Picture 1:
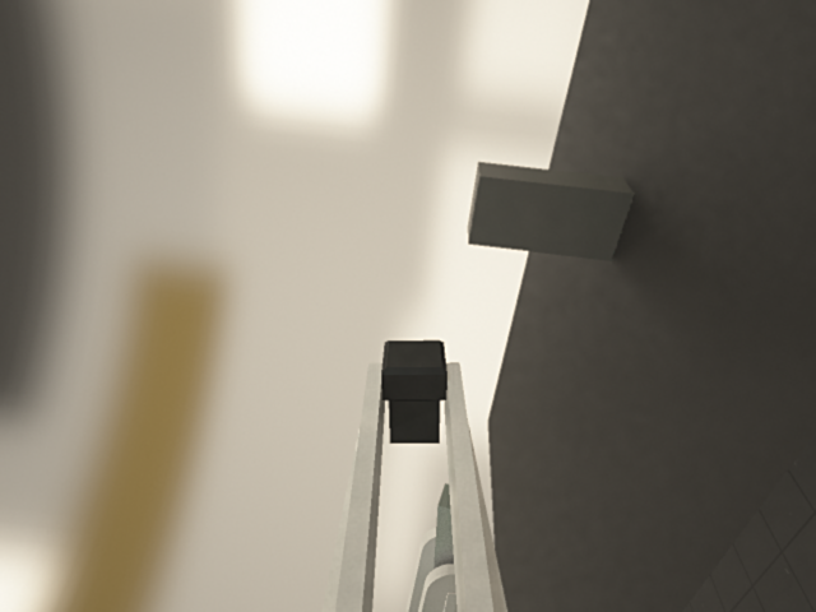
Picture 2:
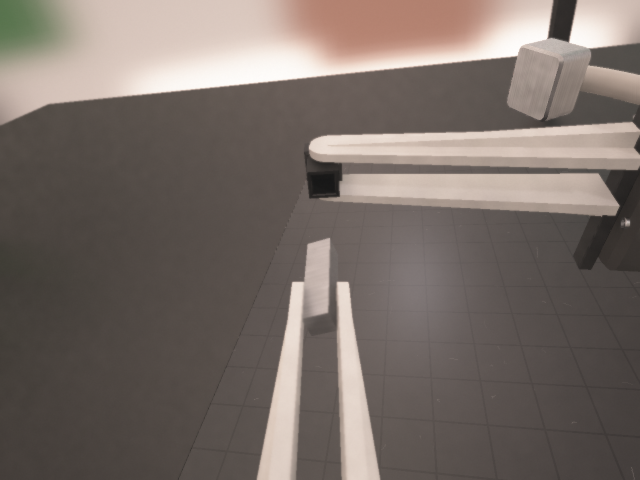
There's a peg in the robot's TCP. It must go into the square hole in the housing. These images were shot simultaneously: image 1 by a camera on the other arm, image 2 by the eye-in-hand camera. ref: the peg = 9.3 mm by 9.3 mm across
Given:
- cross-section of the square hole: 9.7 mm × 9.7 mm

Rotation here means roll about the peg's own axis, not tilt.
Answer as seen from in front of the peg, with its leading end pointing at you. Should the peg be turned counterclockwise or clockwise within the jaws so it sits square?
Counterclockwise
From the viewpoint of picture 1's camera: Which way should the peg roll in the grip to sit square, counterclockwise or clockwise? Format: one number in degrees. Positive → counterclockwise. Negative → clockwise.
21
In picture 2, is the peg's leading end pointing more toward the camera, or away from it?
Away
